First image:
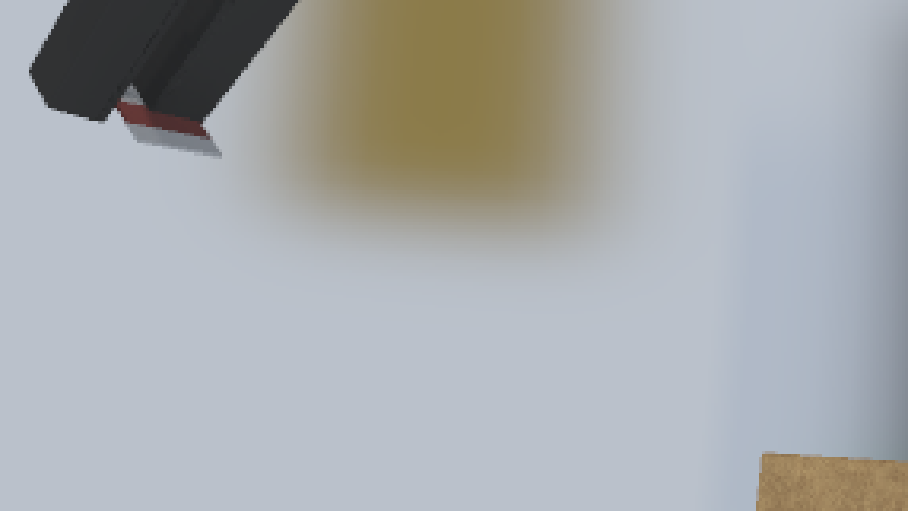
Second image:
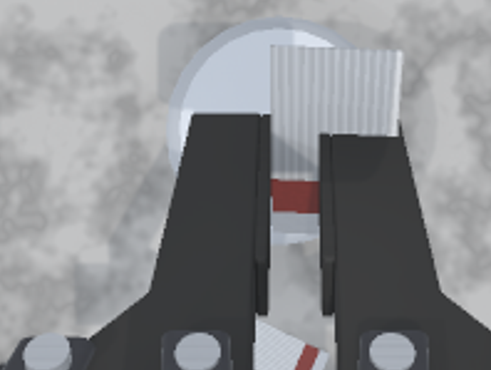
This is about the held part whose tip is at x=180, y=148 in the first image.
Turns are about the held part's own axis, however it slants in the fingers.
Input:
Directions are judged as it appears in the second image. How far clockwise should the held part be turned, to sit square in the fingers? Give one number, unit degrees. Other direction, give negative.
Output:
-4.0
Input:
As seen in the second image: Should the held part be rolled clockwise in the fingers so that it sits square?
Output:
No
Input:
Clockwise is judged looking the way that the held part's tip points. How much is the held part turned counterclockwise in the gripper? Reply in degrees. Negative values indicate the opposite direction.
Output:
-4.0
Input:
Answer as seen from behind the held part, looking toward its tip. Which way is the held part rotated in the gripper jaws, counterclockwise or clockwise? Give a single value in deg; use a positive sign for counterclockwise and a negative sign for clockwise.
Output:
-4.0
